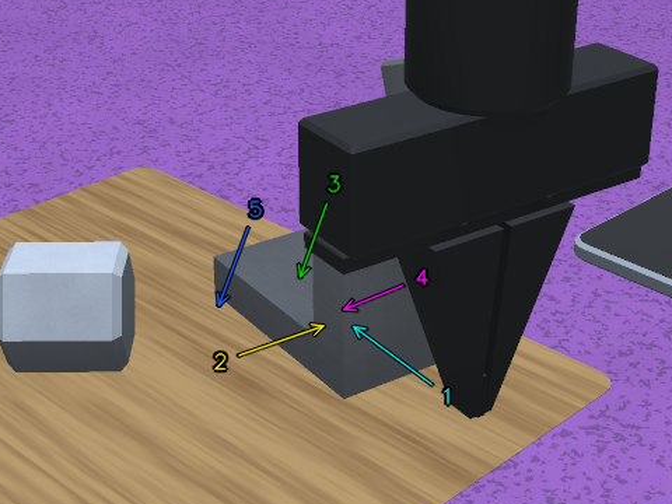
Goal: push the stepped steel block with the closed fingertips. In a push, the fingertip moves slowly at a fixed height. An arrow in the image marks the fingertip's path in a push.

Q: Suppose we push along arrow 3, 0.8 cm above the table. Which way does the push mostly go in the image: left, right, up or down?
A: down

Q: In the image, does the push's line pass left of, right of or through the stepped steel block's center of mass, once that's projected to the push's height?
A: Left of it

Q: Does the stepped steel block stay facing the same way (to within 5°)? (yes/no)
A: no
